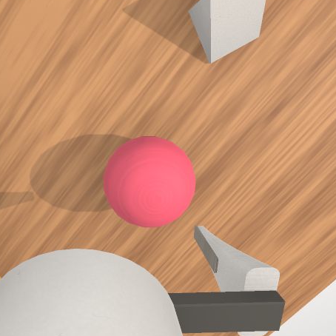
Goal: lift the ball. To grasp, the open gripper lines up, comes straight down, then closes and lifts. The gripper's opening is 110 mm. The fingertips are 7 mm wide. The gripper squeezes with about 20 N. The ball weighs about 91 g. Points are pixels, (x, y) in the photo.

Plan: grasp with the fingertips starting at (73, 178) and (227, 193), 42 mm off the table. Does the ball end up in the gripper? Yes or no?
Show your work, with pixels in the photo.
Way in: clear.
The fingers overlap it by 25 mm from their tips.
Width at the pads: 63 mm
Once gripped, the pads press on it about 10° from head-on.
Weight: about 91 g
Center of mass: (148, 181), 1 mm horizontally from the middle of where it's gripped
The pads can hold that.
Answer: Yes
